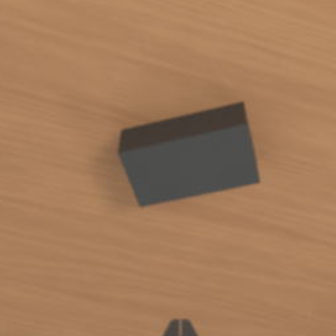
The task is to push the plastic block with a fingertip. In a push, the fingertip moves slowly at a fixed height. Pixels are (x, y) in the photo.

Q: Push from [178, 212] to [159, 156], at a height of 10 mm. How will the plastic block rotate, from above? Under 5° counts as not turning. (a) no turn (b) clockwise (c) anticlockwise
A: b
